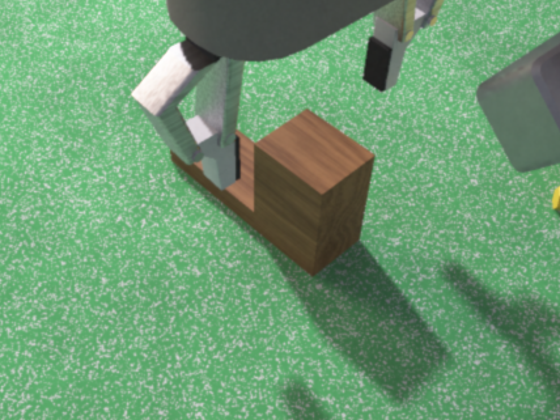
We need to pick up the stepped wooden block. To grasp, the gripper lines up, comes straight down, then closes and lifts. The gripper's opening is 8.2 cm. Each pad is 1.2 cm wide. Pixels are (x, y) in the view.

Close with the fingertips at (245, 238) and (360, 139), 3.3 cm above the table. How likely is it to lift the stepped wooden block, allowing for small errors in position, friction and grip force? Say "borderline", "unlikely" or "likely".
likely
